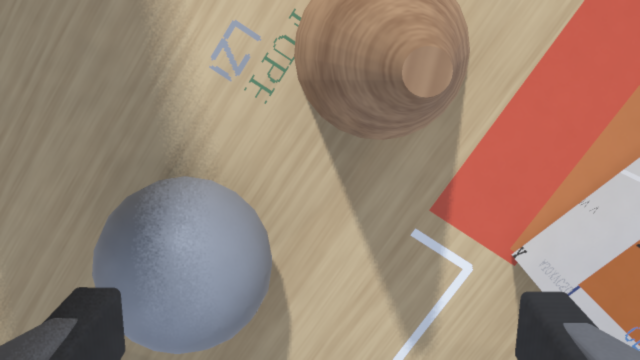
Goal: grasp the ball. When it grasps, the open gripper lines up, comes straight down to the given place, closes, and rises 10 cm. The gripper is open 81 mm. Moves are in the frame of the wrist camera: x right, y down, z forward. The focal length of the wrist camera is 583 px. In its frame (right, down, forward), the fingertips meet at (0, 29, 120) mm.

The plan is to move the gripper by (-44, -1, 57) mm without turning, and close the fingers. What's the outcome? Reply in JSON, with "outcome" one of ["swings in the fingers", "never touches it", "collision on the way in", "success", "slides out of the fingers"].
{"outcome": "success"}
